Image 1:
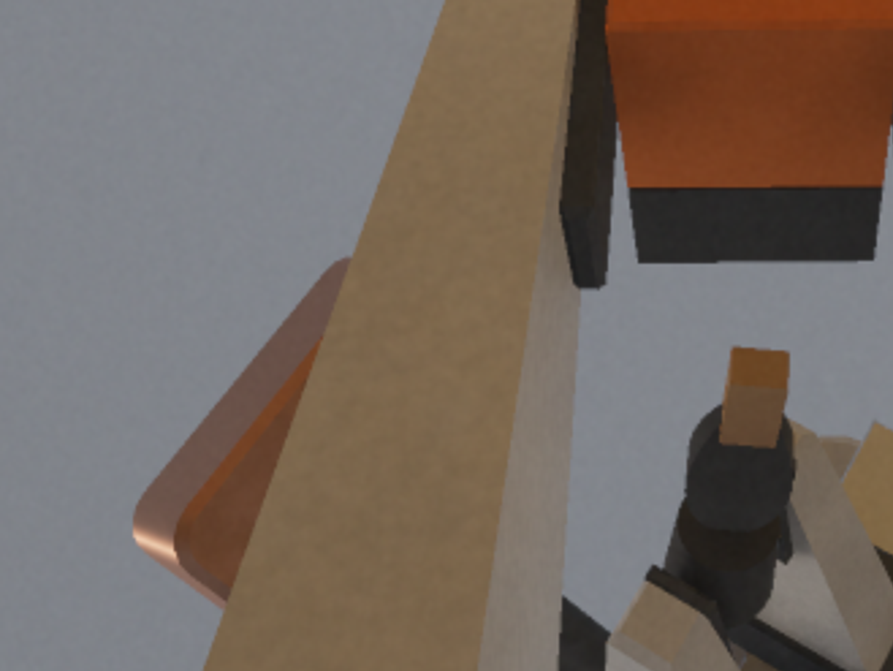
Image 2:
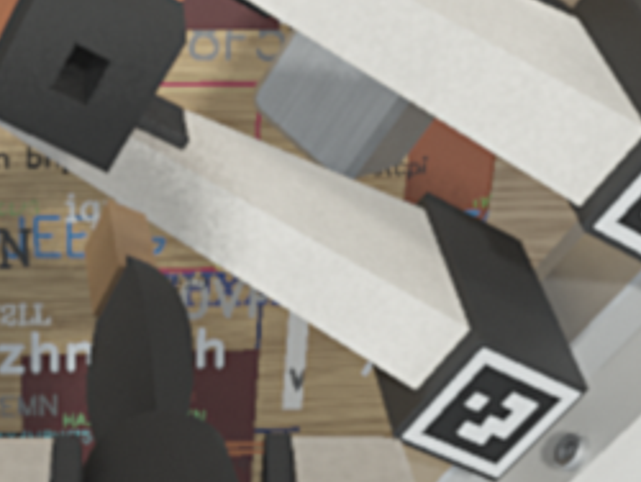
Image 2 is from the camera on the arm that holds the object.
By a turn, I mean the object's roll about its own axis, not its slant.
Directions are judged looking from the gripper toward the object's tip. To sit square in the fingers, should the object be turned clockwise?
no

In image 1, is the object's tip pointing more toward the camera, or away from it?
toward

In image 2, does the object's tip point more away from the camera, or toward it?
away
